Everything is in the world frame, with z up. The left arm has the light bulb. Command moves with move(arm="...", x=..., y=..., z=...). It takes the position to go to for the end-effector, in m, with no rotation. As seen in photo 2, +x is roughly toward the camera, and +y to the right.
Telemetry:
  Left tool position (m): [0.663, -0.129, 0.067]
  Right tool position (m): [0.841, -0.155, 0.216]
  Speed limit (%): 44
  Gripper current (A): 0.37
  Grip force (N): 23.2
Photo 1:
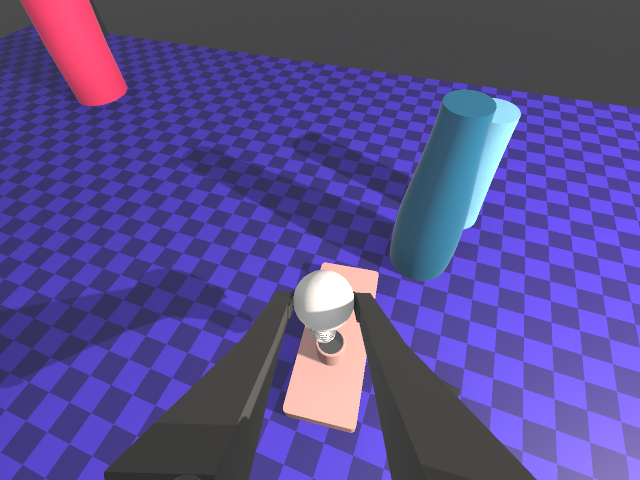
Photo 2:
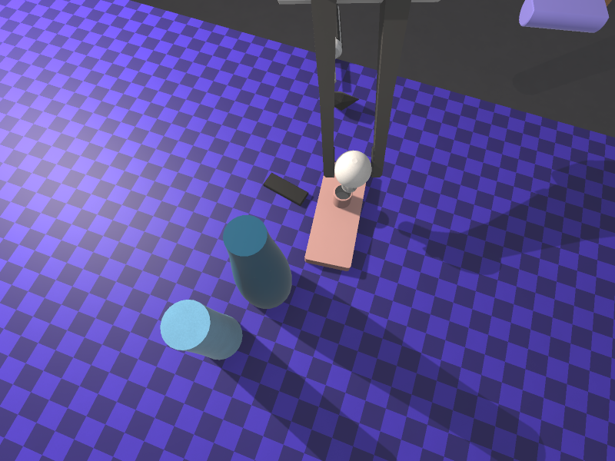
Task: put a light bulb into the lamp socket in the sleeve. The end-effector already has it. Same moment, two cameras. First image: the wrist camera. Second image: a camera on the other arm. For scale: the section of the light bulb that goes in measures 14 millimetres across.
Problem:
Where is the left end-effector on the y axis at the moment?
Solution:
-0.129
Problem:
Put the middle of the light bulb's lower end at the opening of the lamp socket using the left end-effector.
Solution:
move(arm="left", x=0.663, y=-0.133, z=0.054)
